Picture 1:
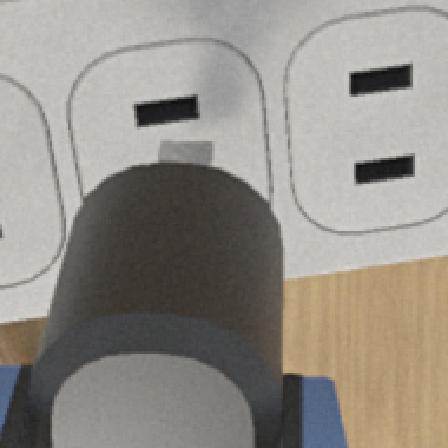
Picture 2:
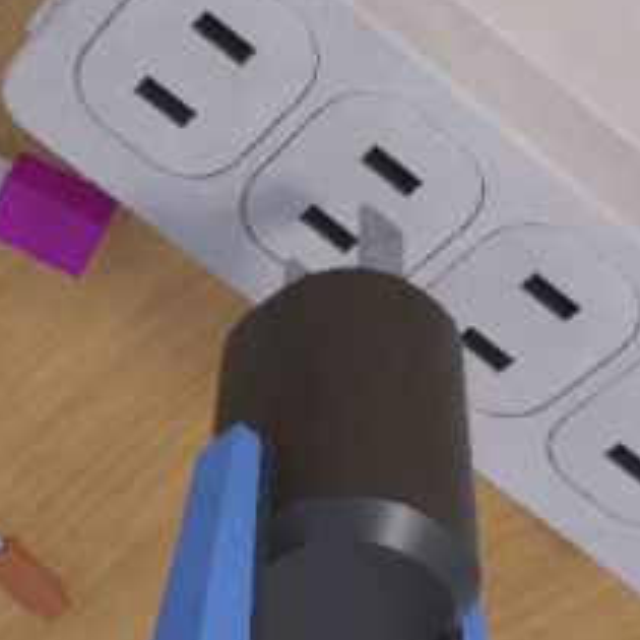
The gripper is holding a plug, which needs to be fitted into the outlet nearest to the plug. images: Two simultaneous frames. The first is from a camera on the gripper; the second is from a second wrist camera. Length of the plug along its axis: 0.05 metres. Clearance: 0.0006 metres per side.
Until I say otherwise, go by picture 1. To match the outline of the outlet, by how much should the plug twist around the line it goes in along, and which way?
Anticlockwise, 6.4°.

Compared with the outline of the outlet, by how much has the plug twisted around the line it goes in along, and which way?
Clockwise, 6.4°.

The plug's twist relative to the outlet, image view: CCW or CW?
CW

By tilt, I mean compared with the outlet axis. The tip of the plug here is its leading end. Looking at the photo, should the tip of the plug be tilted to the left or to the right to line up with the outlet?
To the left.

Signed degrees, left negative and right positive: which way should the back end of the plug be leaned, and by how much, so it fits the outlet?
+9.7°

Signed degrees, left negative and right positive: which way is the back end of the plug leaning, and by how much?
-9.7°

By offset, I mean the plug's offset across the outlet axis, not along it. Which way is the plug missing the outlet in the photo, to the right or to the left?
It's missing it to the right.
